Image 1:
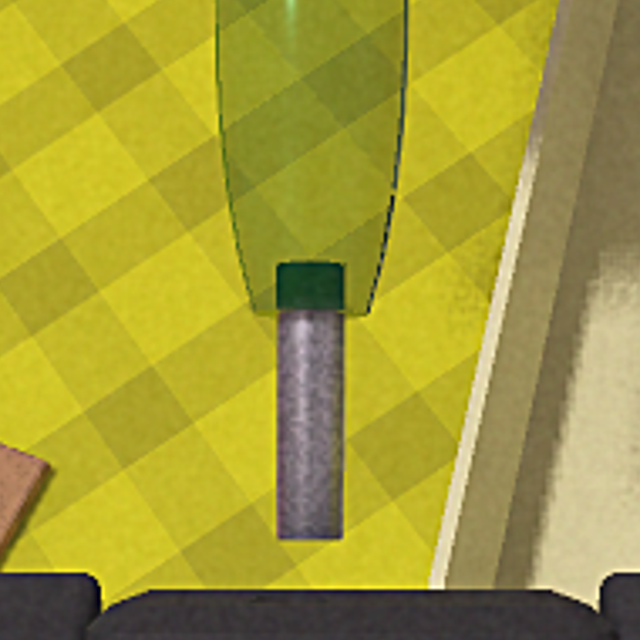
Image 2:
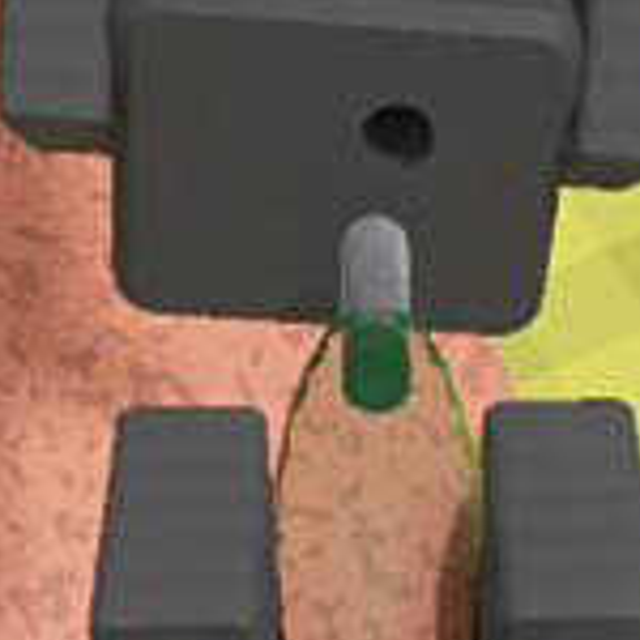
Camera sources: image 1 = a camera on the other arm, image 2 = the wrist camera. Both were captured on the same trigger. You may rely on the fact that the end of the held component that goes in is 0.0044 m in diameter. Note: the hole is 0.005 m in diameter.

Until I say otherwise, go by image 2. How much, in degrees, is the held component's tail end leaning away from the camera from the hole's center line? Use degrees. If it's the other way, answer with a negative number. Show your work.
If it were straight, the held component would be seen about 31° from end-on
It's seen about 29° from end-on
Its tail end leans 31 - 29 = 2° closer to the camera, so its tip points farther from the camera
So: -2

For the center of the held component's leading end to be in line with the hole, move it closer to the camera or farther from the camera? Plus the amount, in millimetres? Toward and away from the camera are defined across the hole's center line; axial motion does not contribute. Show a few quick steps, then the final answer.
Image 2: tip at x=374, y=243, hole at x=397, y=137
Image 1: tip at x=310, y=540, hole at x=290, y=599
Let g be the gap along the axis, d the offset away from image 2's camera, and s the offset to the right in image 2
s ≈ -1.8 mm
In image 2 it looks 6.9 mm out along the axis: 0.47 g + 0.88 d + 0.01 s = 6.9
In image 1 it looks 3.9 mm out along the axis: 1.0 g + 0.05 d = 3.9
Solving: g = 3.6 mm, d = 5.9 mm
So: 5.9 mm closer

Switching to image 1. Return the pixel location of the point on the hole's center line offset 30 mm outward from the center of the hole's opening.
x=287, y=93

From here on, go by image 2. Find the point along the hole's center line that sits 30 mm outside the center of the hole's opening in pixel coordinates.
x=408, y=392

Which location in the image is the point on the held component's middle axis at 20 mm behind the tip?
x=376, y=407

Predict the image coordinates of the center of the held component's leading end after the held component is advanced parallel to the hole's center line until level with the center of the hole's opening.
x=373, y=216

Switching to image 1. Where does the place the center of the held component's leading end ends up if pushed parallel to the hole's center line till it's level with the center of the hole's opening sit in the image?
x=310, y=594
